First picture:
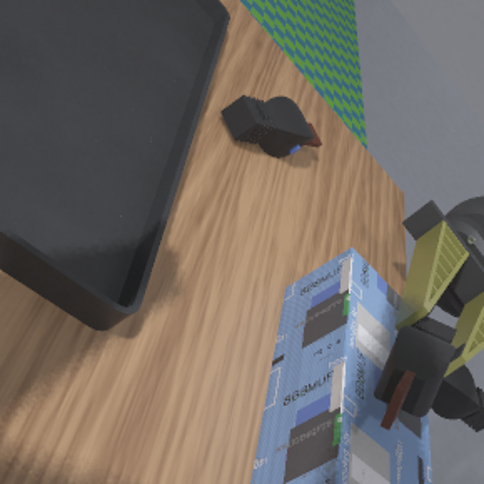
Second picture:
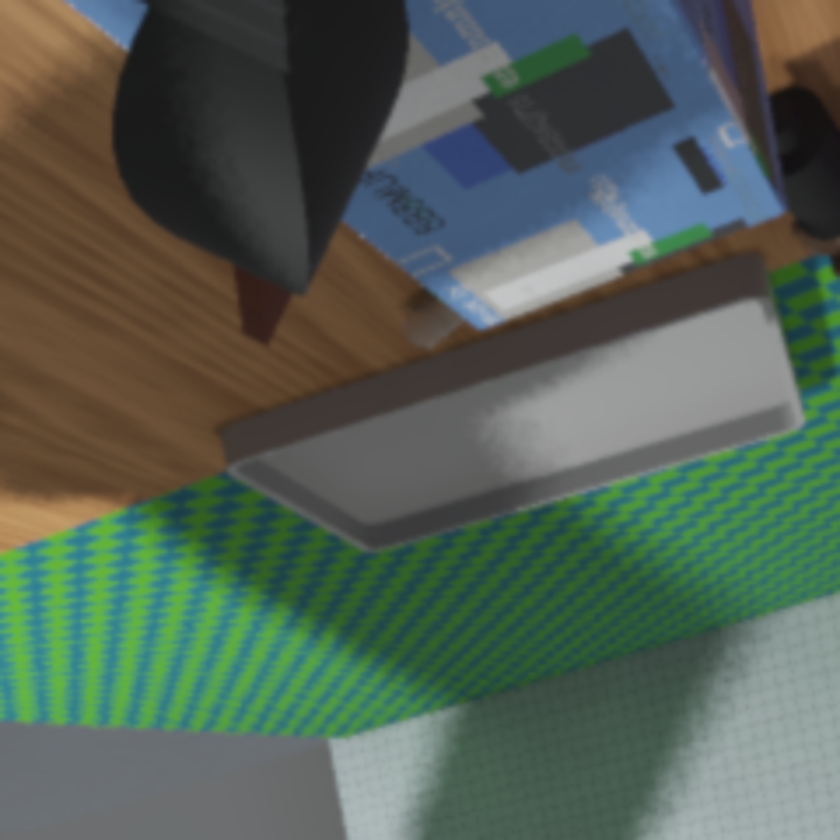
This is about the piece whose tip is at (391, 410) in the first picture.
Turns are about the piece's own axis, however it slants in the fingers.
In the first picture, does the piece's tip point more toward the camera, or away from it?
toward
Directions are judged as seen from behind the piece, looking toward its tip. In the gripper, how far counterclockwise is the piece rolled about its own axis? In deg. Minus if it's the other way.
-30
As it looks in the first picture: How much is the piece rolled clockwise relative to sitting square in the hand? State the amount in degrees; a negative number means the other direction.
-30
